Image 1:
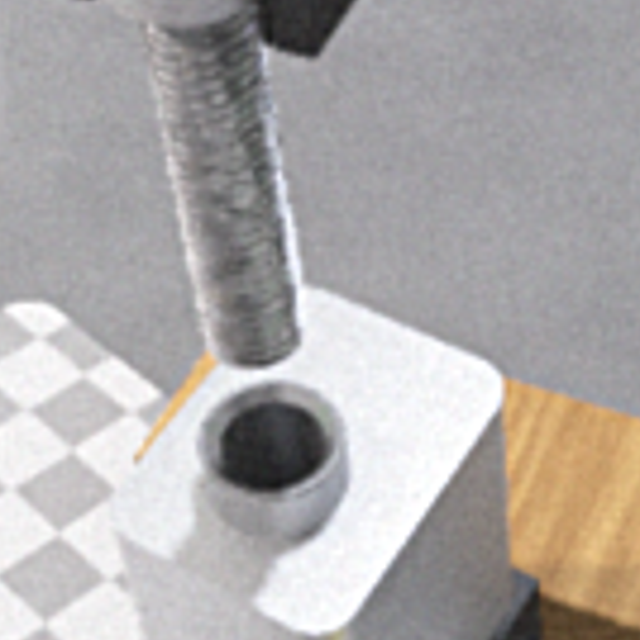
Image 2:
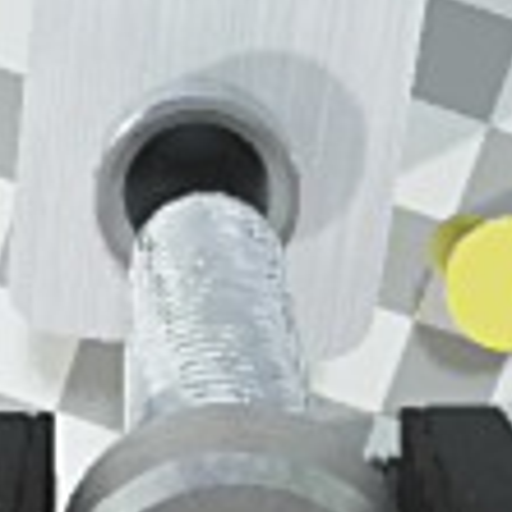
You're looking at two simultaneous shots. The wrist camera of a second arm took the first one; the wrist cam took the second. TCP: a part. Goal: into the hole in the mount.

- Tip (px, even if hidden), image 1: [255, 332]
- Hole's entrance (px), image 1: [270, 437]
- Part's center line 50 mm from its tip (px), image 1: [213, 93]
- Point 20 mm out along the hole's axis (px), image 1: [257, 358]
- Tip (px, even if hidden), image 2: [206, 264]
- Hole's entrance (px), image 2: [197, 198]
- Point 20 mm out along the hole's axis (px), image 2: [201, 247]
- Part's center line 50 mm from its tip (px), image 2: [220, 442]
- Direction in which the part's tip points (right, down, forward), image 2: [0.01, -0.37, 0.93]
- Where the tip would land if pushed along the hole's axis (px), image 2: [201, 197]
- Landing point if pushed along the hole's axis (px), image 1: [273, 438]
